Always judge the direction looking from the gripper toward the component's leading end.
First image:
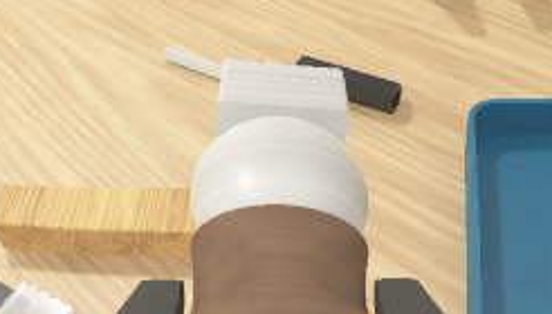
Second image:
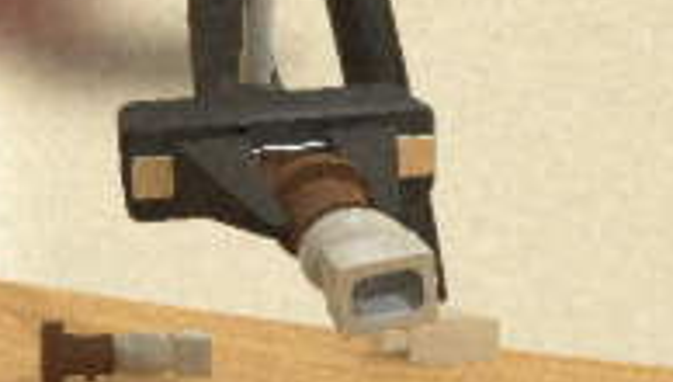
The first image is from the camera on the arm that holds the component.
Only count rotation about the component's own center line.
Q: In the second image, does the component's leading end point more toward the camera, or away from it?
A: Toward
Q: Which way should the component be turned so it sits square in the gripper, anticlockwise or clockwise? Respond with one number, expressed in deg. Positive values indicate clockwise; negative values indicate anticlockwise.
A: -5
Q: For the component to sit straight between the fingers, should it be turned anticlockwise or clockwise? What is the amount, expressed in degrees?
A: 5 degrees anticlockwise
